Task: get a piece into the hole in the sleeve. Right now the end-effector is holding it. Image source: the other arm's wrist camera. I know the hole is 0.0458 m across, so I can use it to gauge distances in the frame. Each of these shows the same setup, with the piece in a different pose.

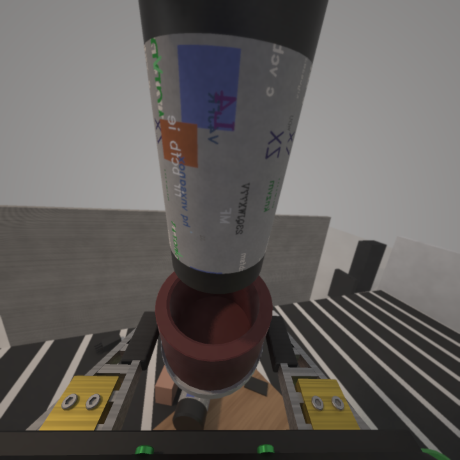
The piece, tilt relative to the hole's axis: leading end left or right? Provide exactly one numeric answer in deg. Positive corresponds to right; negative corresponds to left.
0
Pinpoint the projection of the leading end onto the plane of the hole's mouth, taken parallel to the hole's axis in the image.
(215, 295)

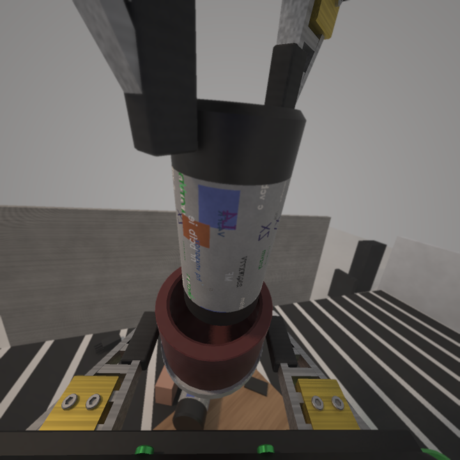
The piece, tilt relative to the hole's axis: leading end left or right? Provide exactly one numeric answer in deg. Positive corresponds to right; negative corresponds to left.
0
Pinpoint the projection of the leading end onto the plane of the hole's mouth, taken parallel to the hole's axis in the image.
(221, 292)

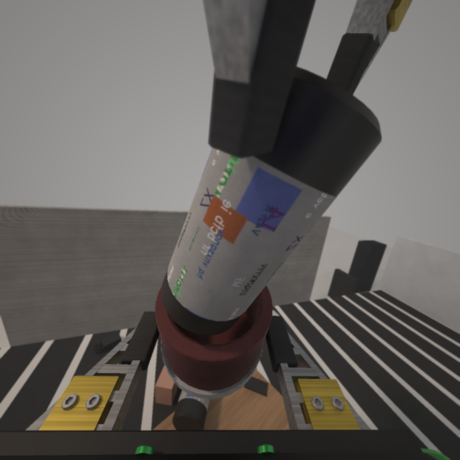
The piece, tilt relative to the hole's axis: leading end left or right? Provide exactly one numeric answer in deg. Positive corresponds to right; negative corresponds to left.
-20
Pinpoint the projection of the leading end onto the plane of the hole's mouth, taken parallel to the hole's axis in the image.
(202, 304)

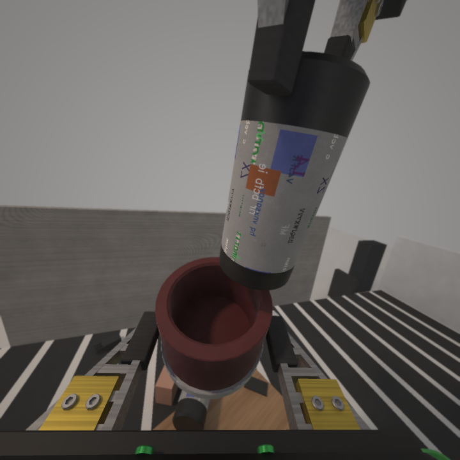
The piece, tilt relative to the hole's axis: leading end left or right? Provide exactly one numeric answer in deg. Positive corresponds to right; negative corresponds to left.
-3
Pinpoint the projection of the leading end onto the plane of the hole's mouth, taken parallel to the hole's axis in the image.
(250, 279)

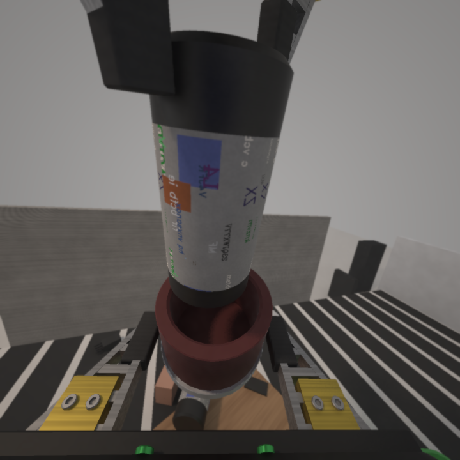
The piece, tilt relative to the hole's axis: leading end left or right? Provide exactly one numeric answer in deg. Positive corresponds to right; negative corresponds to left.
-1
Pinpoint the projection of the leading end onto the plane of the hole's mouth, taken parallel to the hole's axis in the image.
(209, 289)

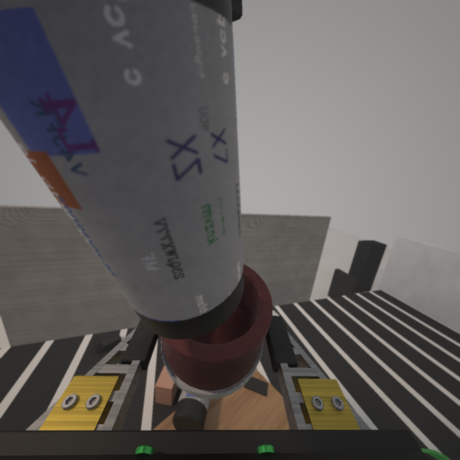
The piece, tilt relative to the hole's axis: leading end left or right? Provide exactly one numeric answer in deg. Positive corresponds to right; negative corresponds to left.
9
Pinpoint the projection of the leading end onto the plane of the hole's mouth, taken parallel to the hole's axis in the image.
(195, 321)

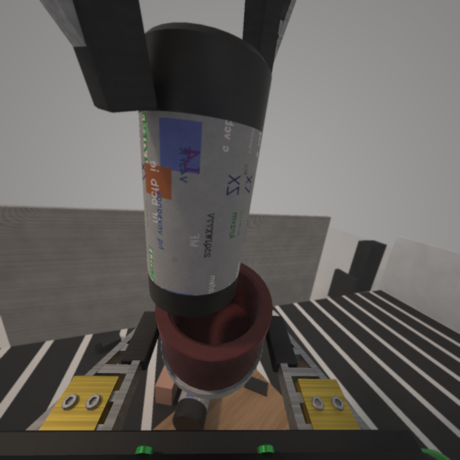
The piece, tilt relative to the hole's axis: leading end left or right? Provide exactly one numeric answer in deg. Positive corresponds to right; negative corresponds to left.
-3
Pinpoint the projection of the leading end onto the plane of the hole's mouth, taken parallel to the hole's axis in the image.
(195, 300)

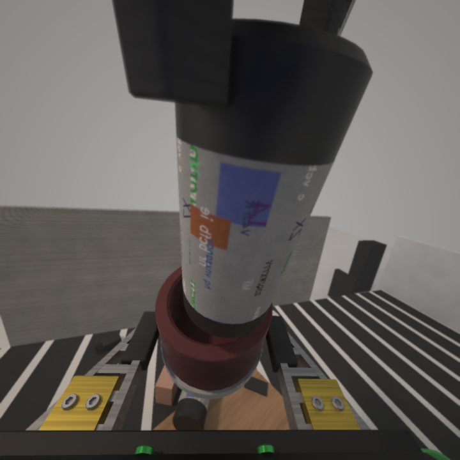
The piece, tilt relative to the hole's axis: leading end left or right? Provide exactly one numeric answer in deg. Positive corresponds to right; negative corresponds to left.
-2
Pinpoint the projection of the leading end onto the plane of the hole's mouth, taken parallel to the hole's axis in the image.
(224, 307)
